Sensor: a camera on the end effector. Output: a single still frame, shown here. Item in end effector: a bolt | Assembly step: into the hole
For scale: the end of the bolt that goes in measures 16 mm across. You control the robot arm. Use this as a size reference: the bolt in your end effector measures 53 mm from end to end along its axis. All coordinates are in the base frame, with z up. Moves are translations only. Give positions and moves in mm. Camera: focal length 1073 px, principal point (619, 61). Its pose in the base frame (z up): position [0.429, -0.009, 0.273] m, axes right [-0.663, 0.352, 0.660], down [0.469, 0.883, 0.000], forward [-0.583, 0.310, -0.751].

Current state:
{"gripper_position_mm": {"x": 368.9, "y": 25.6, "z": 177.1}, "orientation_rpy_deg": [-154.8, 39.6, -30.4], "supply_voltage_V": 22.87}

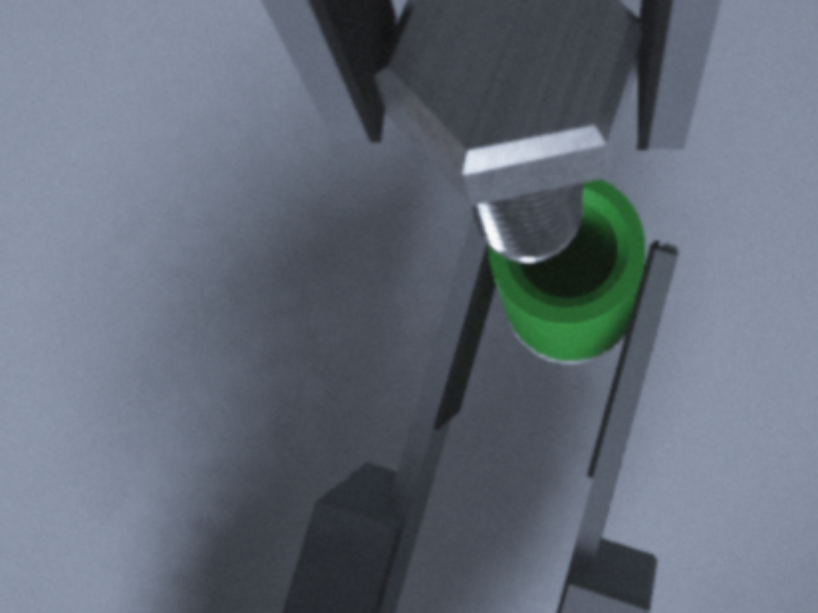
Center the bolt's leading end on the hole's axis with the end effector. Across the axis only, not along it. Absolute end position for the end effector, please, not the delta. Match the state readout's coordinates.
{"x": 363.6, "y": 25.4, "z": 179.2}
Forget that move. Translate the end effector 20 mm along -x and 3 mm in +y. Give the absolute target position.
{"x": 348.9, "y": 28.6, "z": 177.1}
